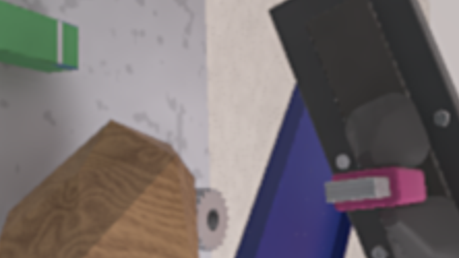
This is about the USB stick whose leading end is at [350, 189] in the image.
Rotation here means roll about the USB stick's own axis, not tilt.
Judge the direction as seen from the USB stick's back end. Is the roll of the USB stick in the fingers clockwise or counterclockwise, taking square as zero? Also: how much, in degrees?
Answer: Counterclockwise, 16°

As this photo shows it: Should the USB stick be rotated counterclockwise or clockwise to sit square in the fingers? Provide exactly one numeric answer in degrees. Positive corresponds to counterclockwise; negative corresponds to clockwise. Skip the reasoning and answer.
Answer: 16
